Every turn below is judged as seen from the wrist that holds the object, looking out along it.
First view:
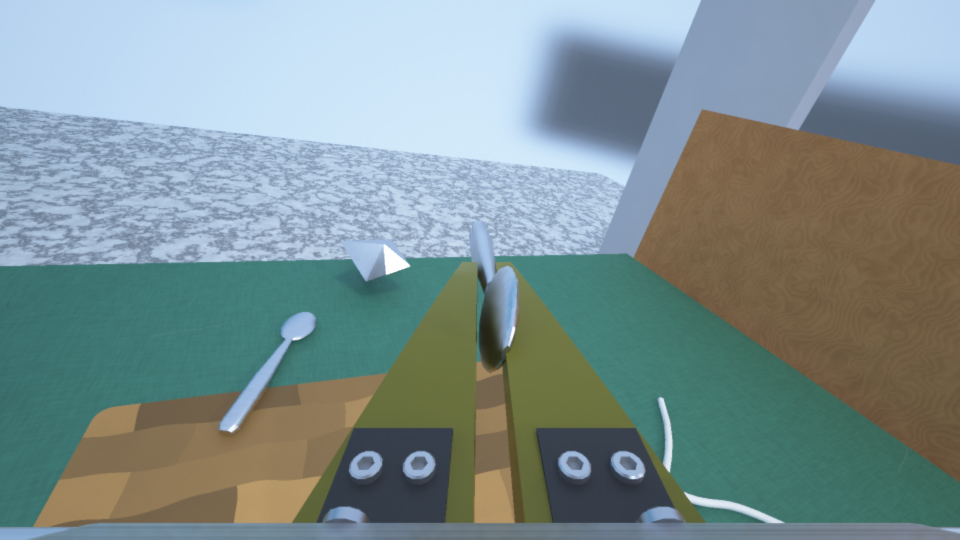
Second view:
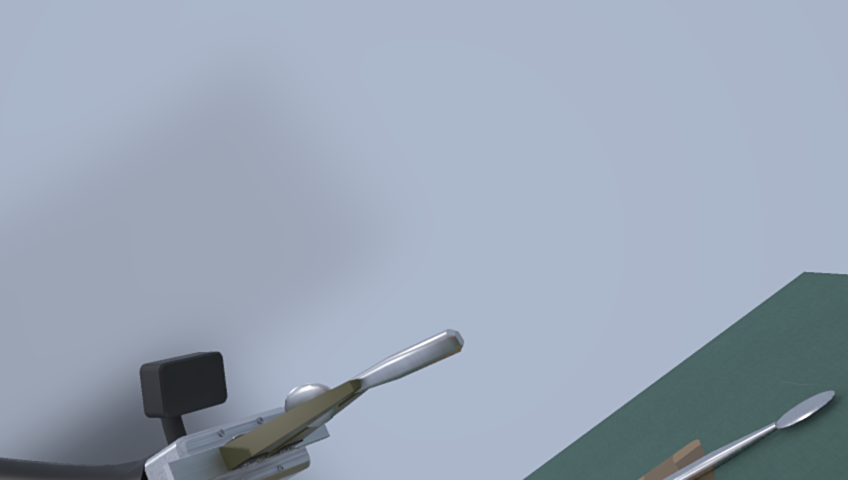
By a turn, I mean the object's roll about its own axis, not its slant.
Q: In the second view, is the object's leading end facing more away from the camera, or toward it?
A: toward
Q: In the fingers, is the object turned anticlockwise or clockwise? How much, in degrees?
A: clockwise, 19°
